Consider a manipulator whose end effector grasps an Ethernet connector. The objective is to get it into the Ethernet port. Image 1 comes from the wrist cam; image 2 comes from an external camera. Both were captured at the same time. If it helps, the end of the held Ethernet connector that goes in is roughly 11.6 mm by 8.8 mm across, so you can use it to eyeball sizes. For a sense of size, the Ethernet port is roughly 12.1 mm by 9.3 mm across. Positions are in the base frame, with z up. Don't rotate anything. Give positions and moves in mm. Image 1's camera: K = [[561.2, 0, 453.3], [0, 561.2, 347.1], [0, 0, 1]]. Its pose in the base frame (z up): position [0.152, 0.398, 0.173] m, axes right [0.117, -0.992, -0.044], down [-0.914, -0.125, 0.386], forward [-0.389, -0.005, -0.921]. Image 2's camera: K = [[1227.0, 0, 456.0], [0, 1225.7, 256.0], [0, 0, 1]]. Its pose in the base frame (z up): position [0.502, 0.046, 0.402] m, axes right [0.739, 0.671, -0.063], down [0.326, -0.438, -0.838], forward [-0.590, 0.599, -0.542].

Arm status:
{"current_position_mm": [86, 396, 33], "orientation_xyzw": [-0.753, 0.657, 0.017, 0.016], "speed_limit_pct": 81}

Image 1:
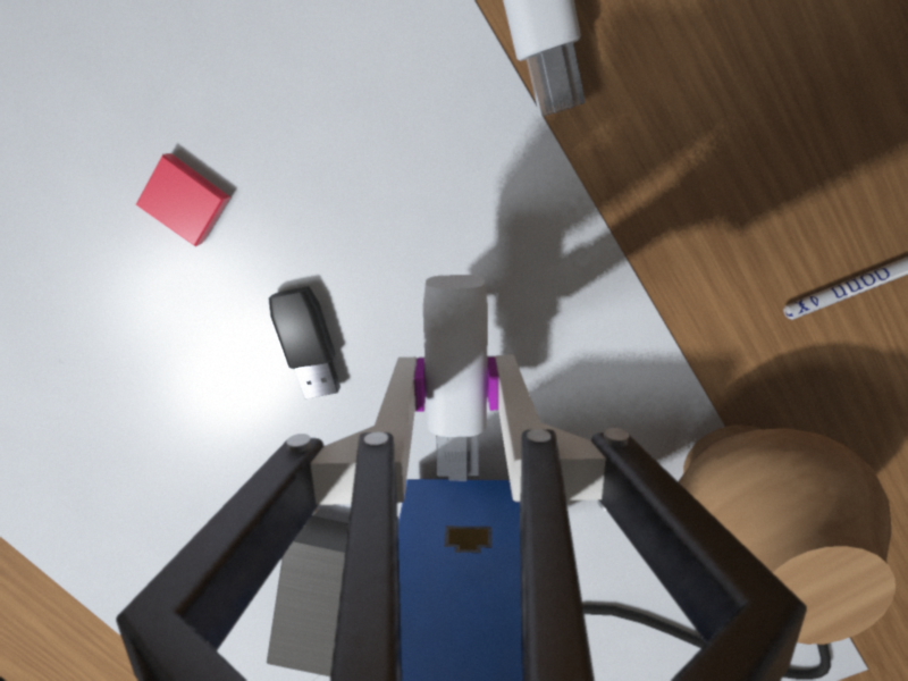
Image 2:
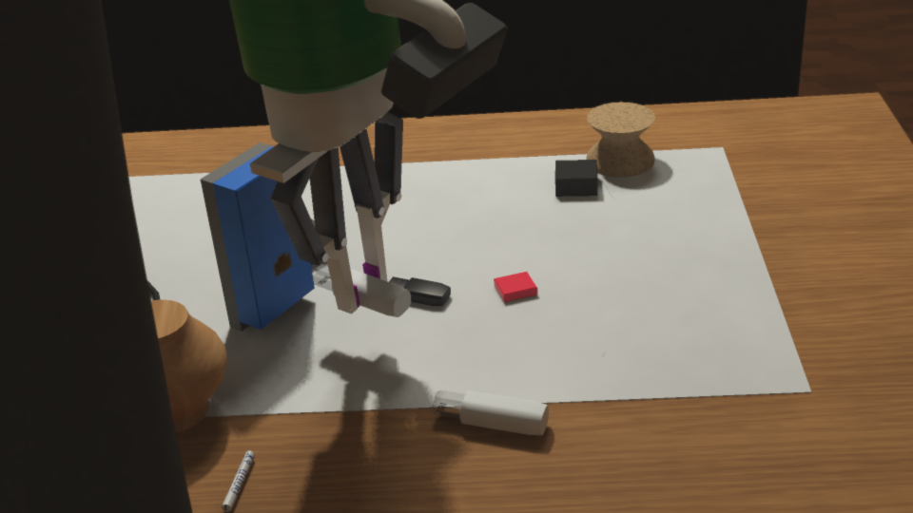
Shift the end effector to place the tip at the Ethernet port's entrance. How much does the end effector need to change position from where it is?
[-24, -6, 0]
